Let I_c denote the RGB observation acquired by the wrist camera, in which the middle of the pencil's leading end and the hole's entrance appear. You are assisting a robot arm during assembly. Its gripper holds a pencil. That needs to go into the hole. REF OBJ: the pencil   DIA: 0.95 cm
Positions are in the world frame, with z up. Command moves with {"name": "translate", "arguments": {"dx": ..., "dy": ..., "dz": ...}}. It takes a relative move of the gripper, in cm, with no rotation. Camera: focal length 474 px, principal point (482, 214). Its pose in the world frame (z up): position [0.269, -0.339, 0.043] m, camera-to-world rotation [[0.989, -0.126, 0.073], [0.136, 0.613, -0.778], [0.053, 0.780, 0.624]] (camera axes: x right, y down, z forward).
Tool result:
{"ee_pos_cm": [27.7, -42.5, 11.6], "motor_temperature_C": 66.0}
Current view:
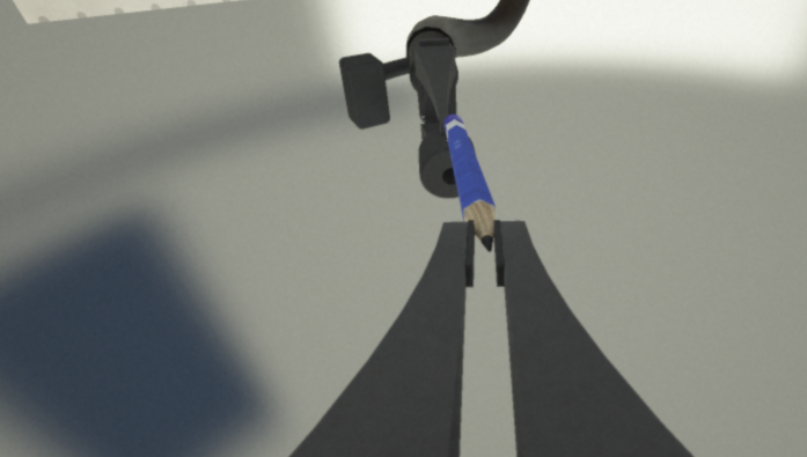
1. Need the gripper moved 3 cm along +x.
{"name": "translate", "arguments": {"dx": 3.0, "dy": 0.0, "dz": 0.0}}

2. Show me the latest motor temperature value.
66.0 C
